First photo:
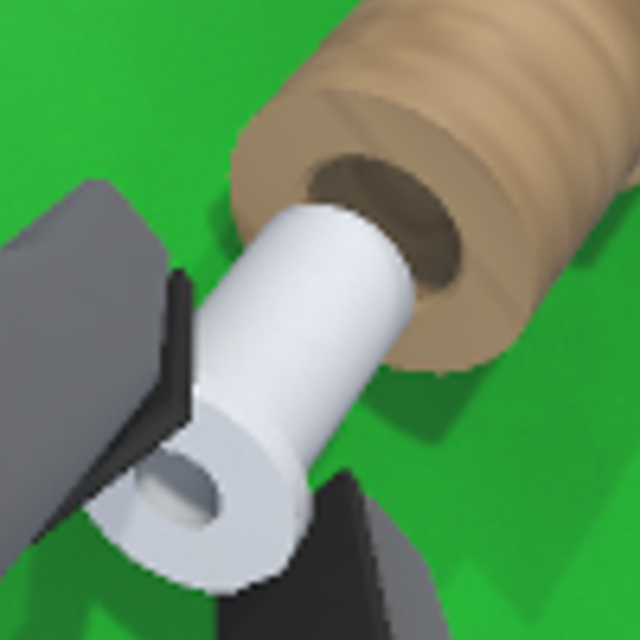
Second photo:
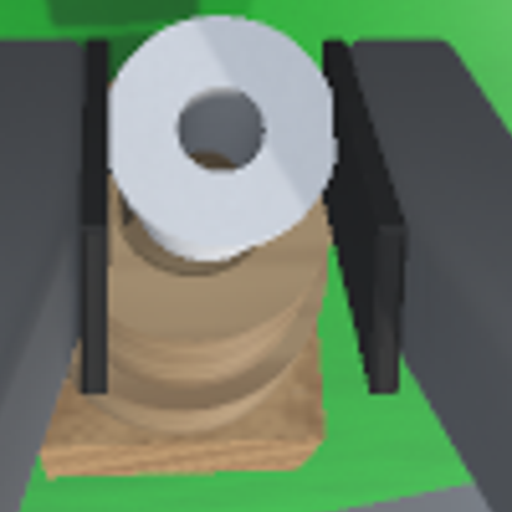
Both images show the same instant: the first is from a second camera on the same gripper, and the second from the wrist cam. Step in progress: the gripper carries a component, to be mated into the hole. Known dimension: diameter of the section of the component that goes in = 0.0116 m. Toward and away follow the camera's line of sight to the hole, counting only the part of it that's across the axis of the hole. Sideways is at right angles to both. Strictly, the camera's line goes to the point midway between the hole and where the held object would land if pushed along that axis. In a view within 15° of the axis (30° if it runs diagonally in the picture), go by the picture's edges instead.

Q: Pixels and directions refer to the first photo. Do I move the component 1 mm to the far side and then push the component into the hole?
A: No. Swing the component's back end 4° to the far side, pivoting on its tip. Then make that move, and slide it straight in.
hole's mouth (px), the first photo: [377, 234]
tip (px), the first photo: [334, 277]
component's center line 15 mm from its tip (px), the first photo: [236, 409]
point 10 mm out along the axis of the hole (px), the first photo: [309, 319]
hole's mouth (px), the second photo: [192, 196]
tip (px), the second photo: [205, 187]
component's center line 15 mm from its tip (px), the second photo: [215, 151]
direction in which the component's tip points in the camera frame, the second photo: [0.00, 0.28, 0.96]
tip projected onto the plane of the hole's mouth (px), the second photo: [202, 207]
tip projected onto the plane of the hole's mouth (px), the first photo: [378, 221]
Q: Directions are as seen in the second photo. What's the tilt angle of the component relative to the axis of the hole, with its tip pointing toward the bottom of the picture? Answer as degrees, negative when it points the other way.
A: -5
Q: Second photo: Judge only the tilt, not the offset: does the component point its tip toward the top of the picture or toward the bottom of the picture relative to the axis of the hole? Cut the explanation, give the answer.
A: up
